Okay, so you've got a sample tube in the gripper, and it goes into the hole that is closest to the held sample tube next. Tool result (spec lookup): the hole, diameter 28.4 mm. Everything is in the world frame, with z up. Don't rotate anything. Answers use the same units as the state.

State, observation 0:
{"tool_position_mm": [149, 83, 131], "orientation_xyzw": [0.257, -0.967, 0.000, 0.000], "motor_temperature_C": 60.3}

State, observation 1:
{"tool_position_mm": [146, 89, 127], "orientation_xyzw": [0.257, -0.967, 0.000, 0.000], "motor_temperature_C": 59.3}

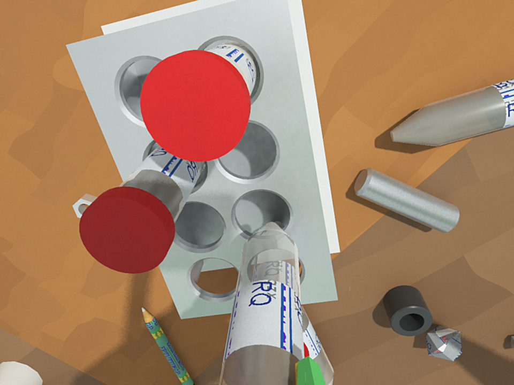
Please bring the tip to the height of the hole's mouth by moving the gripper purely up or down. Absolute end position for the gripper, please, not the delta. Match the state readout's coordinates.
[146, 89, 124]
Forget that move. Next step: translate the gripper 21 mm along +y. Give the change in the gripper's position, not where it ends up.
[0, 21, 0]
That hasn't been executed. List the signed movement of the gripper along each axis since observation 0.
[-3, 6, -4]
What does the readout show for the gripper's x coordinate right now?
146
